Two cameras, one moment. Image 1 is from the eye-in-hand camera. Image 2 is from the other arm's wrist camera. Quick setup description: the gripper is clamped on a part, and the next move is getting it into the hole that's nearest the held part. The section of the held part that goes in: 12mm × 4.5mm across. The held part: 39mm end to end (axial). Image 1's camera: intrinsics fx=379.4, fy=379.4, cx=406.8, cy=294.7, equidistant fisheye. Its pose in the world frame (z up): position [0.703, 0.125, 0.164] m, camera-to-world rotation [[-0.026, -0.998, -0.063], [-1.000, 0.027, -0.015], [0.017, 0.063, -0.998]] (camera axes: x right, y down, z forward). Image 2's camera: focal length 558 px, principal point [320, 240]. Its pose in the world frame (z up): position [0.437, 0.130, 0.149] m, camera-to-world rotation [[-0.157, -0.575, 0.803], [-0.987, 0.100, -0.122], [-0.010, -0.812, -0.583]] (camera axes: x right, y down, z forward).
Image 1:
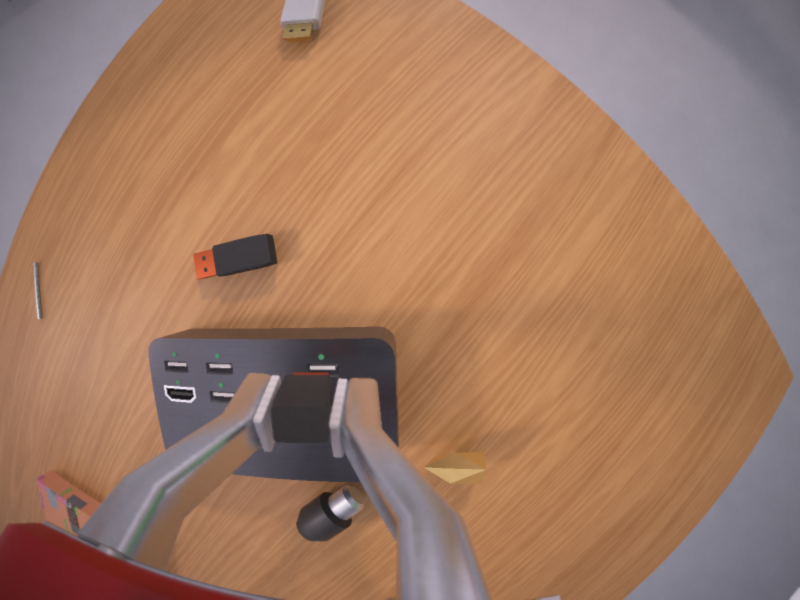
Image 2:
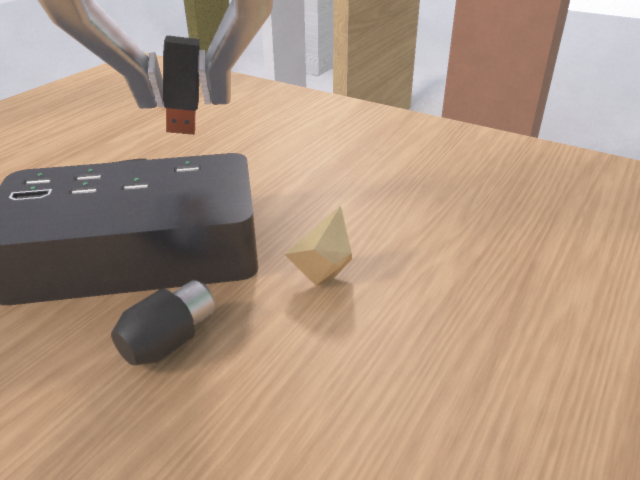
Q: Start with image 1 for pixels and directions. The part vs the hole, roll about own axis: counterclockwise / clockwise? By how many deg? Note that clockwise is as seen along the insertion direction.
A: clockwise, 2 degrees
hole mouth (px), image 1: [322, 370]
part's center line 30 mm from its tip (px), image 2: [181, 63]
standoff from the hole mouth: 17.2 mm
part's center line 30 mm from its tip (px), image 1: [302, 411]
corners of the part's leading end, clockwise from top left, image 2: [167, 128], [195, 130], [194, 135], [166, 132]
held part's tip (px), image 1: [310, 379]
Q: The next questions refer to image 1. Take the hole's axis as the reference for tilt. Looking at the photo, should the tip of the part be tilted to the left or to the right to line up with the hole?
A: To the right.
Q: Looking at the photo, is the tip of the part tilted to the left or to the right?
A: To the left.
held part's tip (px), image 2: [180, 131]
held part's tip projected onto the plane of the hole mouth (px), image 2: [186, 166]
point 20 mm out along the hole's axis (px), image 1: [309, 386]
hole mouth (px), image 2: [187, 168]
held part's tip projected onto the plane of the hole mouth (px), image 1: [321, 366]
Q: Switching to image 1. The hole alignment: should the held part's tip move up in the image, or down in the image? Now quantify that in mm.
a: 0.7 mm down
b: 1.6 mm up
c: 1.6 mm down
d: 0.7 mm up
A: c
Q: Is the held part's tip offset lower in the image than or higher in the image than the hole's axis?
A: higher
